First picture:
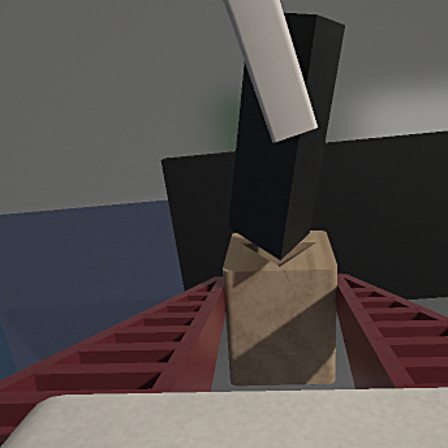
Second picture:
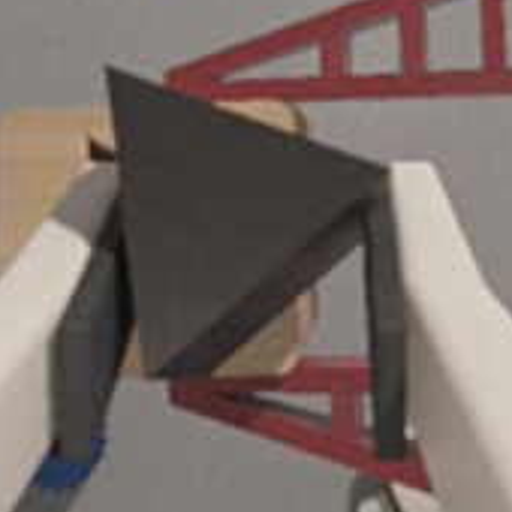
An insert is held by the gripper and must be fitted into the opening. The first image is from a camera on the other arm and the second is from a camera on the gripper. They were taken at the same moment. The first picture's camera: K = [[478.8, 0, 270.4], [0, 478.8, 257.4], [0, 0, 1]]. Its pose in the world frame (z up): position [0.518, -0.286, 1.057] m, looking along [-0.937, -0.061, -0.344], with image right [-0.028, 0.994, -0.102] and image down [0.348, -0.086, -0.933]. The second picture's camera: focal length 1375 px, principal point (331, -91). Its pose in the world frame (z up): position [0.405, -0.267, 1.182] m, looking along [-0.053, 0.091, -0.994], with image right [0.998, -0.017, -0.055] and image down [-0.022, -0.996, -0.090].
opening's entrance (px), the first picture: (279, 248)
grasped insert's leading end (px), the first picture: (272, 239)
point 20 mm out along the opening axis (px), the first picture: (278, 188)
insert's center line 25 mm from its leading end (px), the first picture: (284, 154)
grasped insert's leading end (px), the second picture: (253, 256)
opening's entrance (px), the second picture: (144, 239)
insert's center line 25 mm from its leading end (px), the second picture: (240, 238)
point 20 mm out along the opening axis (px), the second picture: (110, 252)
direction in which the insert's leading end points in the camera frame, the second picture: [0.00, 0.32, 0.95]
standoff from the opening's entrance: 8.1 mm
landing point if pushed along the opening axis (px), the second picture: (260, 251)
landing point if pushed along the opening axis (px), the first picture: (273, 265)
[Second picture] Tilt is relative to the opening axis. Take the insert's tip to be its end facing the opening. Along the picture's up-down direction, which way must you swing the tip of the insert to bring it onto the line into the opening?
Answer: Upward
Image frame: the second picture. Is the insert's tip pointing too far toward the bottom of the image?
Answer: Yes
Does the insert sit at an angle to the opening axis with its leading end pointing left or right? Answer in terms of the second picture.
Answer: left
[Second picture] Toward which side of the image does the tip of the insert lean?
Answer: Left
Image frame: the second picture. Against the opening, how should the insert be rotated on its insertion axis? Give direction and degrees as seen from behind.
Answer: Clockwise 9°
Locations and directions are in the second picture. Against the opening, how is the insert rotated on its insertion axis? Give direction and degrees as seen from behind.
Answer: Anticlockwise 9°
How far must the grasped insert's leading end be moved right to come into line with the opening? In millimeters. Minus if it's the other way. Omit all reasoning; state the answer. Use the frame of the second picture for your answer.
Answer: -14.8
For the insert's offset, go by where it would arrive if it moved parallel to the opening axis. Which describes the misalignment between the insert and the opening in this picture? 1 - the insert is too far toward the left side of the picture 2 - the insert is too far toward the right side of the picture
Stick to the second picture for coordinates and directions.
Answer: 2
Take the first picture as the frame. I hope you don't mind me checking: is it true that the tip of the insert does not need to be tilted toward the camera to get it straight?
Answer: No
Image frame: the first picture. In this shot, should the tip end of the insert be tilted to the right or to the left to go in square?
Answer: It should be tilted to the right.
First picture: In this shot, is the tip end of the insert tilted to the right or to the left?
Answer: It's tilted to the left.
